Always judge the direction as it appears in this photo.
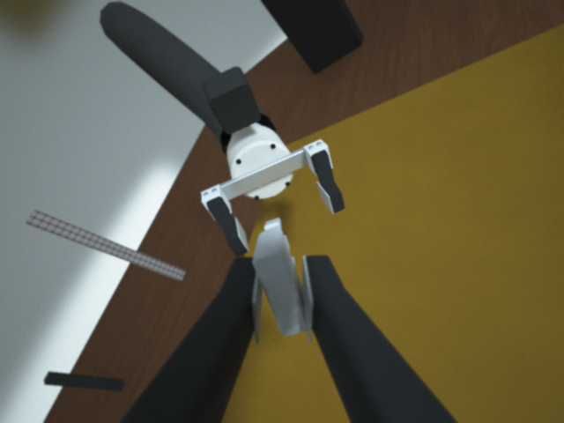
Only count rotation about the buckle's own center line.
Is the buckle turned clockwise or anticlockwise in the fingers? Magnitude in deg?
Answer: anticlockwise, 17.7°
